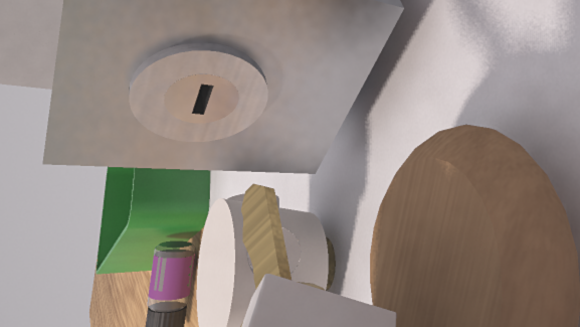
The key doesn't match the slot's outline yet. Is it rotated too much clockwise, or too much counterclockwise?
It's rotated too much clockwise.

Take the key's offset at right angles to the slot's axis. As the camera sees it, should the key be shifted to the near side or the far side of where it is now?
the near side

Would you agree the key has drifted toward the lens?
No

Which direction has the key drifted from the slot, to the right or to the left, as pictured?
It has drifted to the right.

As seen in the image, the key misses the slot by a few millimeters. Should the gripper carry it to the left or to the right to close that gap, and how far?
To the left, 7.6 mm
